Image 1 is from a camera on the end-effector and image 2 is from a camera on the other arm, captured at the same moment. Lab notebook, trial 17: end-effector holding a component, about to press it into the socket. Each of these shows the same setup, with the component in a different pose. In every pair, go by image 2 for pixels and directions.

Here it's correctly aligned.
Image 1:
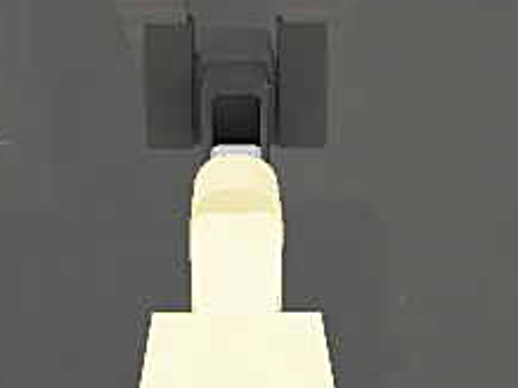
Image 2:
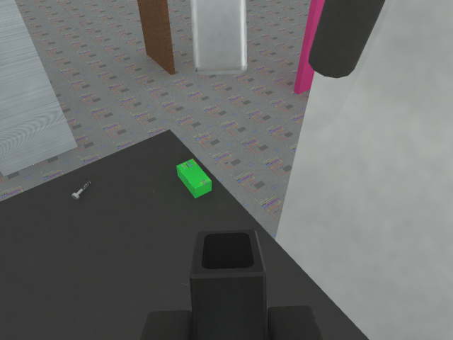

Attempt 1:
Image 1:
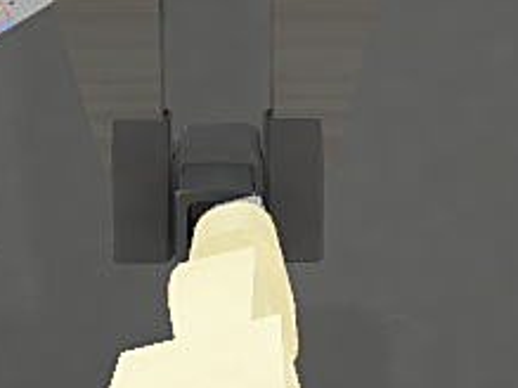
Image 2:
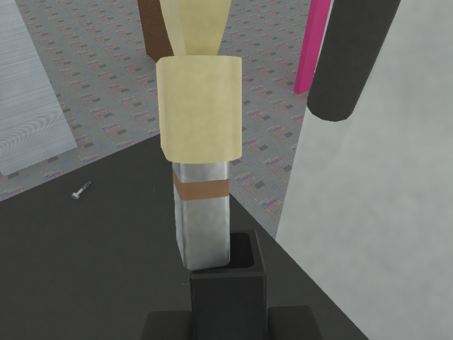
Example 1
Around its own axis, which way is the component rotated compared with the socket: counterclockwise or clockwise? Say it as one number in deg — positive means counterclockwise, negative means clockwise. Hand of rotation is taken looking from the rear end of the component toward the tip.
14
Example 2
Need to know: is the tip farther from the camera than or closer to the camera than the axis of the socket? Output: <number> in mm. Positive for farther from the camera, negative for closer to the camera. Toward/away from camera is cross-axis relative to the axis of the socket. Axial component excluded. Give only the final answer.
-1
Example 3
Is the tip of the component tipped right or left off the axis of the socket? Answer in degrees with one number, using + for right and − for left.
-1
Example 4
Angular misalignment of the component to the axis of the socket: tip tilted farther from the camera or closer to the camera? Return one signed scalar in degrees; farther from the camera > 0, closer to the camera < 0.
0
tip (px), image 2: (201, 251)
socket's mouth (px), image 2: (227, 248)
